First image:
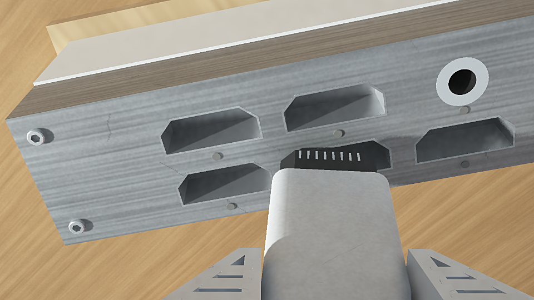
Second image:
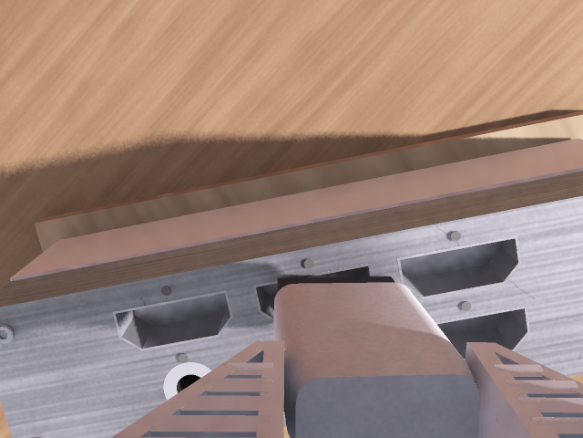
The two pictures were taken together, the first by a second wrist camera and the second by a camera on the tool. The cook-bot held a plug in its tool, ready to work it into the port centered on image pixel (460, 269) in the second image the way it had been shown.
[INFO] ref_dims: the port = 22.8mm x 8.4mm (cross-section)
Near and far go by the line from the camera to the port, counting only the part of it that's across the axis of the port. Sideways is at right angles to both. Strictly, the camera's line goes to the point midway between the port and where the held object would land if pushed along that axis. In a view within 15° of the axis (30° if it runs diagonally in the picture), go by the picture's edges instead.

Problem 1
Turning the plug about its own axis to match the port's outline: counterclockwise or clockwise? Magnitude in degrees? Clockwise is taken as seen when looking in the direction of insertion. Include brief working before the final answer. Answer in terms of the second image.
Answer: Across its tip, its midline runs from (277, 297) to (390, 295)
Matched to the port, that would run from (278, 309) to (389, 284)
So it's rolled about 12° clockwise
=> counterclockwise, 12 degrees
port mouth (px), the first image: (224, 182)
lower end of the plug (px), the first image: (327, 165)
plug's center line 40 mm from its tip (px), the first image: (333, 285)
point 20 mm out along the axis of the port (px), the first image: (219, 233)
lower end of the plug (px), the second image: (334, 296)
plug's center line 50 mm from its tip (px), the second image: (386, 419)
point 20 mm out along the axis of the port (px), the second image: (486, 305)
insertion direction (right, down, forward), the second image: [0.01, -0.23, 0.97]
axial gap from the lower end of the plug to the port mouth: 1.3 mm
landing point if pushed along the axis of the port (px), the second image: (333, 294)
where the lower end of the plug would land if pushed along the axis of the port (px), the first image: (327, 162)

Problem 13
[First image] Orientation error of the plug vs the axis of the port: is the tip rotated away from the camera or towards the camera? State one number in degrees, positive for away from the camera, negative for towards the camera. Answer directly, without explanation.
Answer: -1

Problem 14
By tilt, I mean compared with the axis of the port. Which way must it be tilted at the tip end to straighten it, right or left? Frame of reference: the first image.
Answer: left
